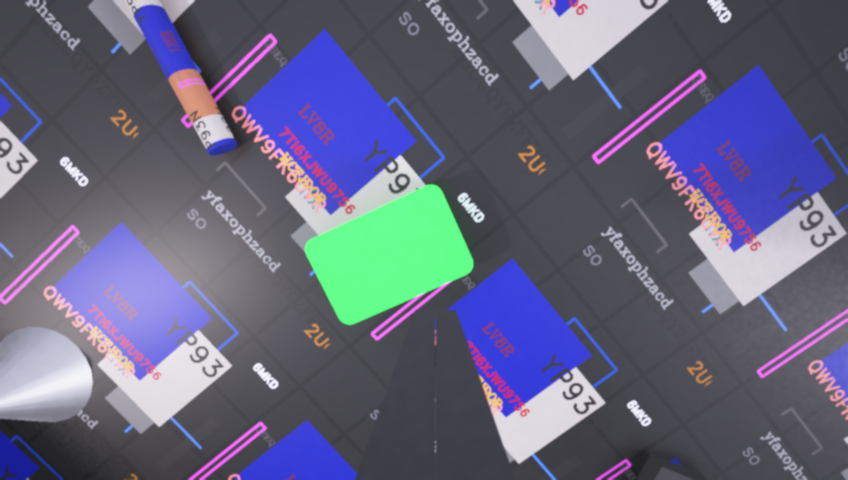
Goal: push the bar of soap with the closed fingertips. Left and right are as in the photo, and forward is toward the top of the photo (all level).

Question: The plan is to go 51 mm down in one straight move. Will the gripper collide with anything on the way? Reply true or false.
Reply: false
